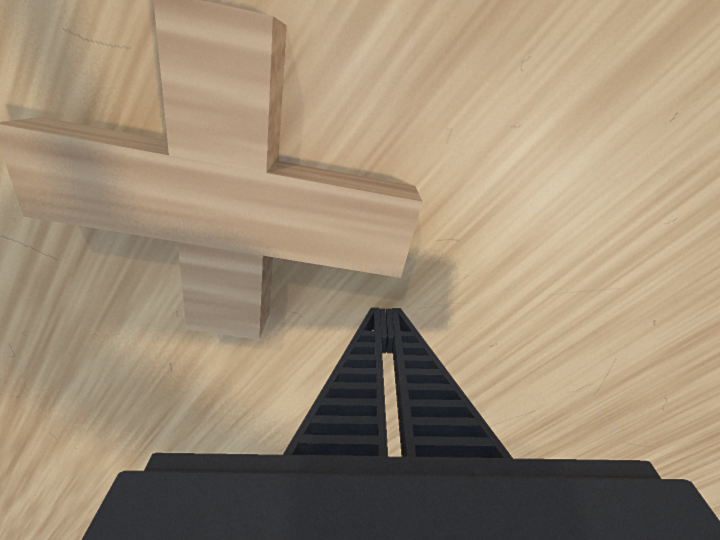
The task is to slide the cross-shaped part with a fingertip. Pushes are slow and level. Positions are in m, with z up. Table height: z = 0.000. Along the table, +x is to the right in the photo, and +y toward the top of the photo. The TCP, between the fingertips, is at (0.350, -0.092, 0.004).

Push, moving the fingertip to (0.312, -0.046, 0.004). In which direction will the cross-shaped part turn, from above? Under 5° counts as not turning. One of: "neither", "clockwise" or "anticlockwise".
anticlockwise
